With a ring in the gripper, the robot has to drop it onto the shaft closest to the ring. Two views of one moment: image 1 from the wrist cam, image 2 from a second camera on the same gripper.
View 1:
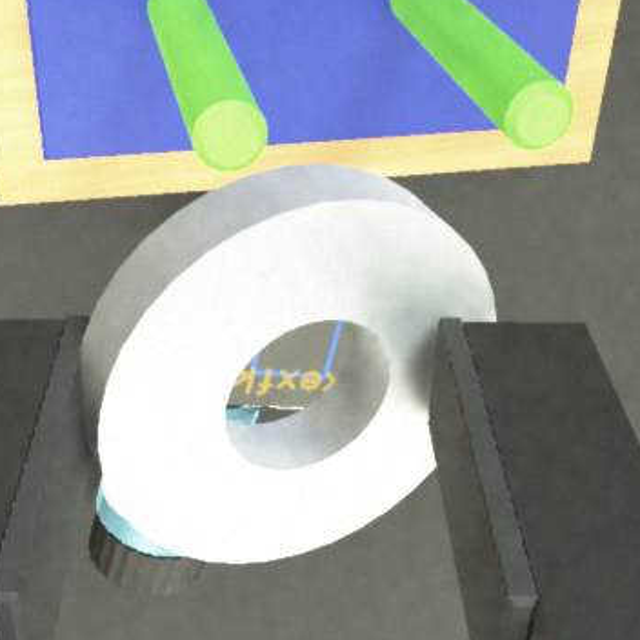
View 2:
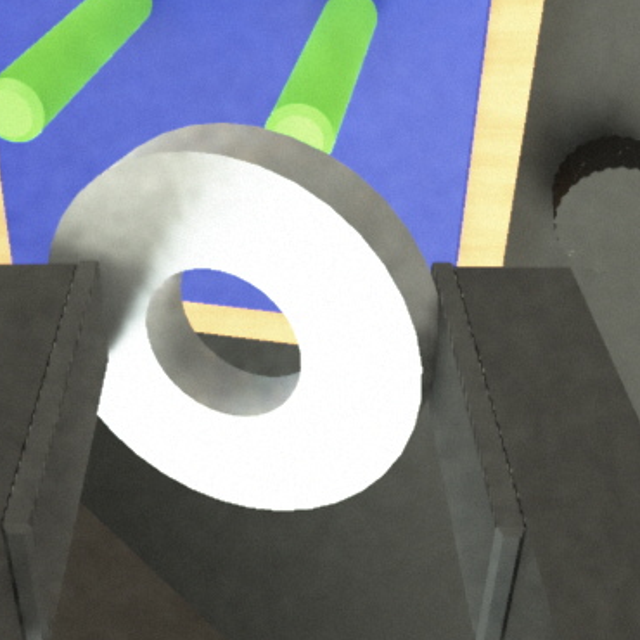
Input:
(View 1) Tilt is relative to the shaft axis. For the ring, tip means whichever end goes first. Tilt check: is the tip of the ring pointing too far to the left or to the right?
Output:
left
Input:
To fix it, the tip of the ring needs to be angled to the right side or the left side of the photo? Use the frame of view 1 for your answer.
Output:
It needs to be angled to the right side.
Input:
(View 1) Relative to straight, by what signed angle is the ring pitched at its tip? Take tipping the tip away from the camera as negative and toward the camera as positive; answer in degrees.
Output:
+5°
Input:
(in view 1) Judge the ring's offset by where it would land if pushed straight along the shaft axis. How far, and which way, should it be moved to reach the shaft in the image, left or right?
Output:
4 mm right
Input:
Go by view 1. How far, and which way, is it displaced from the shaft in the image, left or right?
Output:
4 mm left
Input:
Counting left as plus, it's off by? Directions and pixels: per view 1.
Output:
4 mm
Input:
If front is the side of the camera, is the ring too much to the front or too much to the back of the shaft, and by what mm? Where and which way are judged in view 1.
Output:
Too much to the back, 1 mm.
